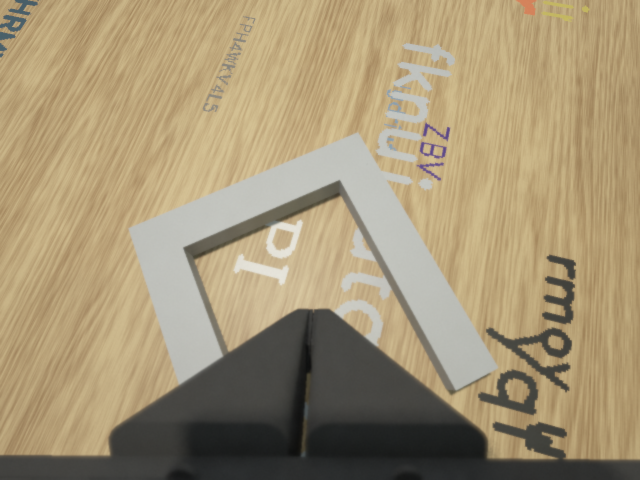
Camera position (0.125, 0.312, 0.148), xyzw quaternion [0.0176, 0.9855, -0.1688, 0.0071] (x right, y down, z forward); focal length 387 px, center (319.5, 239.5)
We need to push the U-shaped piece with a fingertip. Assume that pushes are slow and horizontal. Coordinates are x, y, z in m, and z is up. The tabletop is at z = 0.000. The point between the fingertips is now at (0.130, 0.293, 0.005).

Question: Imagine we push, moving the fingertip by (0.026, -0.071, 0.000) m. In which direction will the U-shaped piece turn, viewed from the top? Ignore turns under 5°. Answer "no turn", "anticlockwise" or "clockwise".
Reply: no turn

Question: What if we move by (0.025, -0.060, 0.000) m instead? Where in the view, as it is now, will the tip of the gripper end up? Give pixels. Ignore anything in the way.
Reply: (251, 178)
